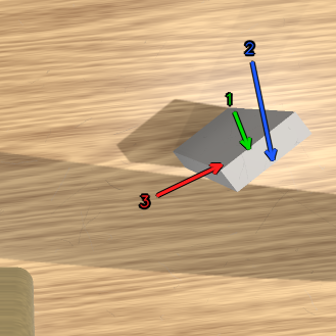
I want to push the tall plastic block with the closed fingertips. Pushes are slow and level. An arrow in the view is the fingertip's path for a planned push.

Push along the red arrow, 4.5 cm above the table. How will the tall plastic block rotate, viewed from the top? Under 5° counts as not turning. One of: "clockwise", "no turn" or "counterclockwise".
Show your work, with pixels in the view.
The push goes from (157, 195) to (220, 165).
In the view, it goes mostly right.
The center of mass is at (232, 143). Projected to the push's height, it's at (236, 144).
The push's line passes below the center of mass.
Pushing right, below the center of mass, turns it counterclockwise.
Answer: counterclockwise
